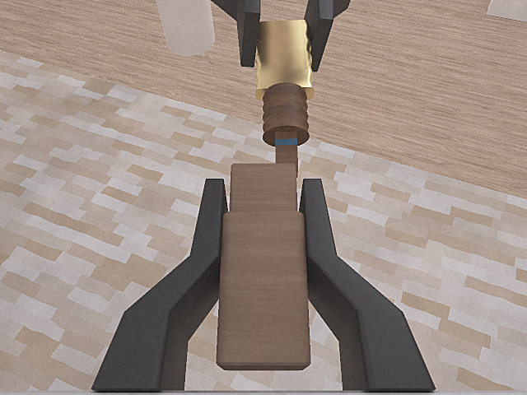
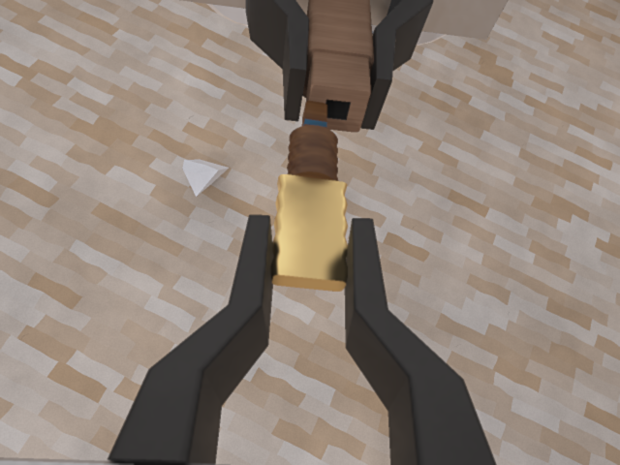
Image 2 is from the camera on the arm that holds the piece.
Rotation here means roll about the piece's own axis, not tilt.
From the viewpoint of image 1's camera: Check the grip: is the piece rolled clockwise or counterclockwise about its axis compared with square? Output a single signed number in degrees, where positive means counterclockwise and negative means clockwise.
9

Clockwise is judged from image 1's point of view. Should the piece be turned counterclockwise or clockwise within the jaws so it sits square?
clockwise

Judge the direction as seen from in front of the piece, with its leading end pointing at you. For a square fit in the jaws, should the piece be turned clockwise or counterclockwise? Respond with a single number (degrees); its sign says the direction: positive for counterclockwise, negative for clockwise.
-9
